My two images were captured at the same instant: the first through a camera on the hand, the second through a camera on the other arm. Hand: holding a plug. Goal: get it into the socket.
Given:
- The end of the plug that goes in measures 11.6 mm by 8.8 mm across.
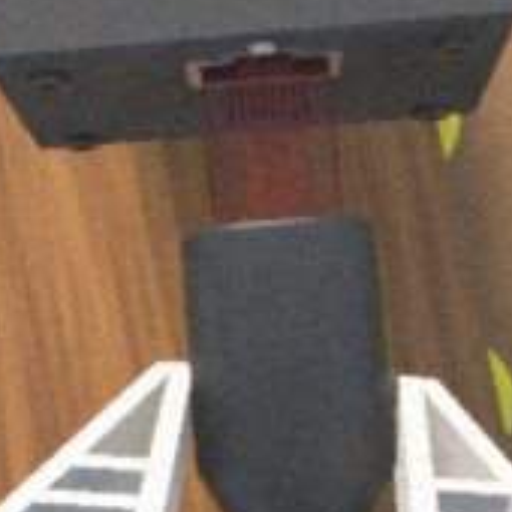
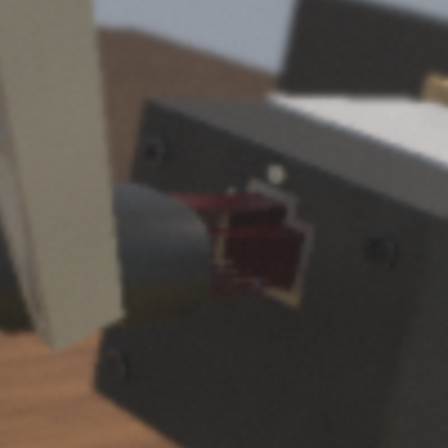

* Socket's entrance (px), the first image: (264, 69)
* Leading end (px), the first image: (265, 70)
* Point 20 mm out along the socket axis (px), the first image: (281, 281)
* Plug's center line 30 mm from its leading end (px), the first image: (291, 392)
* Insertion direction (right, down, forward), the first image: [-0.07, -0.99, 0.15]
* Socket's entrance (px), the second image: (262, 246)
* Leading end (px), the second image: (262, 247)
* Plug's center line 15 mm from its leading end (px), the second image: (159, 251)
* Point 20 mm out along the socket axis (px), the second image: (122, 253)
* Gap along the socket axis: 0.2 mm
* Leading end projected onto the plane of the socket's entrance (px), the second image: (263, 247)
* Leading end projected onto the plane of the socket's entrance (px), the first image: (265, 69)
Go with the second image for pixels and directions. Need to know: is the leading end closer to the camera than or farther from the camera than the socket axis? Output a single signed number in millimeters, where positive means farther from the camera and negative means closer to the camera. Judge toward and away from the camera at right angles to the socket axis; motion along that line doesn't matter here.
-0.1
